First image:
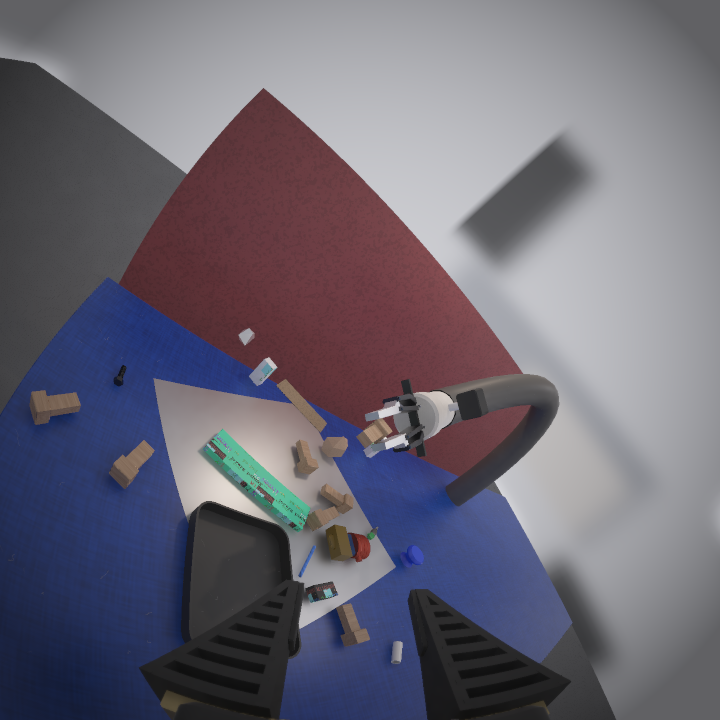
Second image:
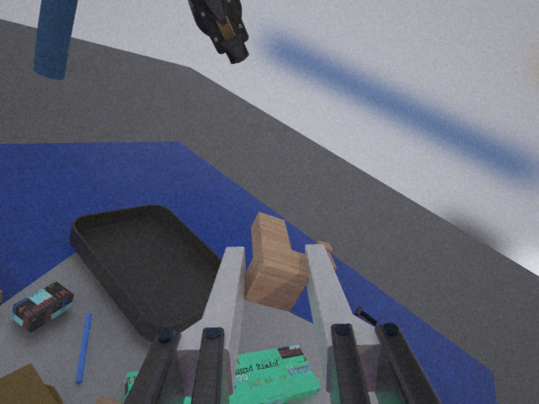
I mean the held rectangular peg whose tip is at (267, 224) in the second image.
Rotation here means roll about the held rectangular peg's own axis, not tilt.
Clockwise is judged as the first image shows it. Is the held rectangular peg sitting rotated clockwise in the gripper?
no
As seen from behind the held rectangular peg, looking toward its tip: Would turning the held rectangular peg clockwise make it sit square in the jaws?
no
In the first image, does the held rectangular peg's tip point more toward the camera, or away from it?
toward
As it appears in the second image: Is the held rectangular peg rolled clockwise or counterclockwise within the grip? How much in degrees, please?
clockwise, 26 degrees
